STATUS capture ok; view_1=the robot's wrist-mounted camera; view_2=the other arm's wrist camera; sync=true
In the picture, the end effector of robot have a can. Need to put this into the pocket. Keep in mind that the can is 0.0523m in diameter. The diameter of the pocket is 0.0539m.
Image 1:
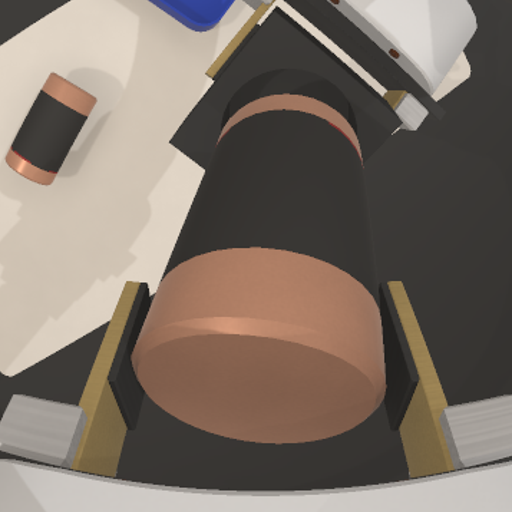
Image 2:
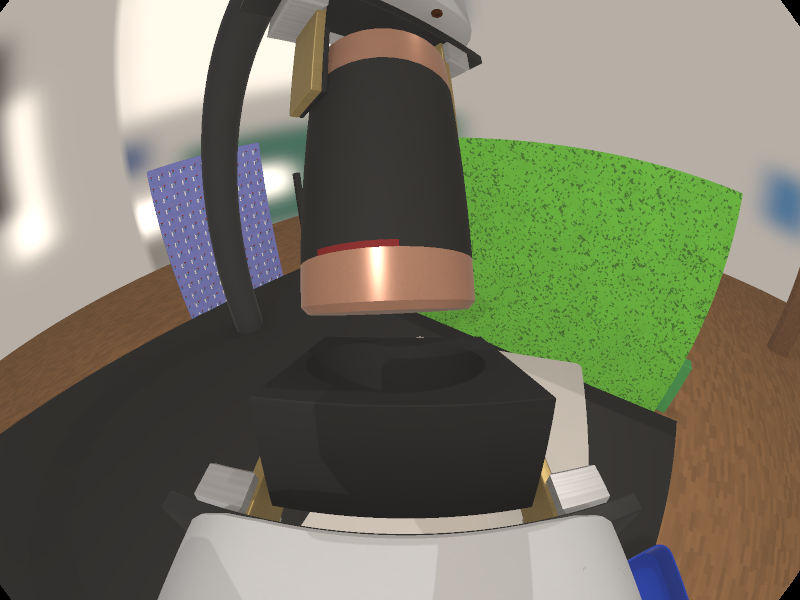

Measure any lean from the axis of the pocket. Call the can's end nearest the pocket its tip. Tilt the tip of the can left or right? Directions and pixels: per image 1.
Left
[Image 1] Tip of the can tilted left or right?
Right
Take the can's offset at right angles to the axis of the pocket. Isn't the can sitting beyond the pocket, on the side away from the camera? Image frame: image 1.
Yes
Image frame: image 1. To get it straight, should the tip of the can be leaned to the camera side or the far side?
Lean it 8° to the far side.
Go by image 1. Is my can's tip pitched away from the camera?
No.
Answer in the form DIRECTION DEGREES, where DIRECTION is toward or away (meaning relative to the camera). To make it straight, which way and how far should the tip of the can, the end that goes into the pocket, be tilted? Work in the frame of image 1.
away 8
